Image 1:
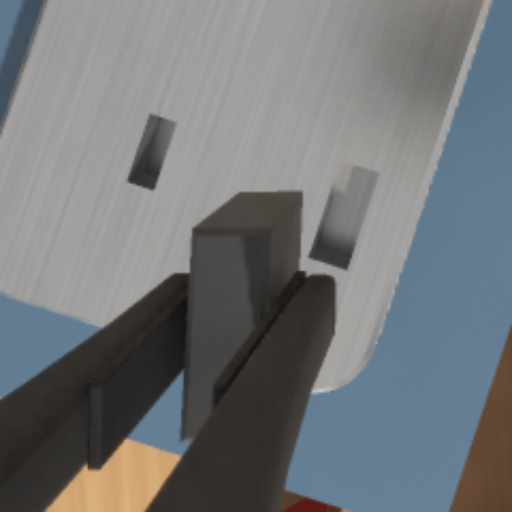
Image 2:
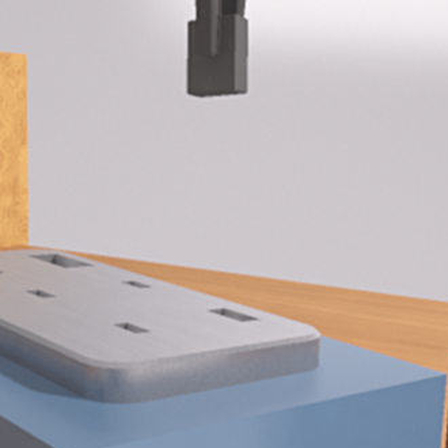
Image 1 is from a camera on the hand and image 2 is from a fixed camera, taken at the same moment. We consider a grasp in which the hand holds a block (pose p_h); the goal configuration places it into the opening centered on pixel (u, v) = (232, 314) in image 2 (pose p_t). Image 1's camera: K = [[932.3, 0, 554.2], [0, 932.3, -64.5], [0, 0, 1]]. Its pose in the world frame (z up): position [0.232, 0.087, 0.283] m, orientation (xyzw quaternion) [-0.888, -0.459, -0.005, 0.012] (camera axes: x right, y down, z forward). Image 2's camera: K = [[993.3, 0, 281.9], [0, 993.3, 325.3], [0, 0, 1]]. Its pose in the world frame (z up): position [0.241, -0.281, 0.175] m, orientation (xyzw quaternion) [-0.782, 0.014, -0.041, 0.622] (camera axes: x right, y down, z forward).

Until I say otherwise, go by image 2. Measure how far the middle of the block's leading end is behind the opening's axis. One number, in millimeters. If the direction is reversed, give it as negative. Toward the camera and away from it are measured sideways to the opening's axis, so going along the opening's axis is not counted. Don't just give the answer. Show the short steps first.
Image 2: leading end at (216, 94), opening at (232, 314)
Image 1: leading end at (268, 273), opening at (344, 215)
Let g be the gap along the axis, d the offset away from image 2's camera, and s the offset to the right in image 2
s ≈ -7.4 mm
In image 2 it looks 69.1 mm out along the axis: 0.98 g + 0.21 d = 69.1
In image 1 it looks 9.8 mm out along the axis: 0.33 g - 0.89 d + 0.32 s = 9.8
Solving: g = 68.0 mm, d = 11.6 mm
Answer: 11.6

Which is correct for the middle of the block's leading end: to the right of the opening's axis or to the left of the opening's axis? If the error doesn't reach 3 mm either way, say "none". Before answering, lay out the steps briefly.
Leading end at (216, 94), opening at (232, 314)
Gap along the axis ≈ 68.3 mm
Pushed straight in, it lands at (210, 306)
Its miss has a component of 22.9 px to the left
Scale that way ≈ 3.08 px/mm
Offset = 22.9 / 3.08 = 7.4 mm
Answer: left

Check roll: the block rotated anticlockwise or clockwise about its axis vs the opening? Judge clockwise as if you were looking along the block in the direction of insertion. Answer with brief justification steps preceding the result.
Across its leading end, its midline runs from (194, 96) to (239, 92)
Matched to the opening, that would run from (200, 97) to (233, 91)
So it's rolled about 17° anticlockwise
Answer: anticlockwise

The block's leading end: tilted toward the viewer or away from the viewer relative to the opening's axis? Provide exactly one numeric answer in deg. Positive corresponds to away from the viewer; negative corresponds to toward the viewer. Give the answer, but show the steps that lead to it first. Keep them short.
If it were straight, the block would be seen about 90° from end-on
It's seen about 99° from end-on
Its rear end leans 99 - 90 = 9° away from the viewer, so its leading end points toward the viewer
Answer: -9
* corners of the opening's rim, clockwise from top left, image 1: (340, 160), (379, 173), (347, 270), (308, 257)
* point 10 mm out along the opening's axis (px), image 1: (332, 231)
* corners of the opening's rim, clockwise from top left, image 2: (205, 310), (224, 308), (261, 319), (241, 322)
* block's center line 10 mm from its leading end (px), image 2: (217, 62)
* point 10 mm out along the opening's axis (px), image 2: (234, 284)
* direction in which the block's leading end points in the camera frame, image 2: [-0.02, 1.00, 0.07]
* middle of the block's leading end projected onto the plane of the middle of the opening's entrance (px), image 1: (372, 147)
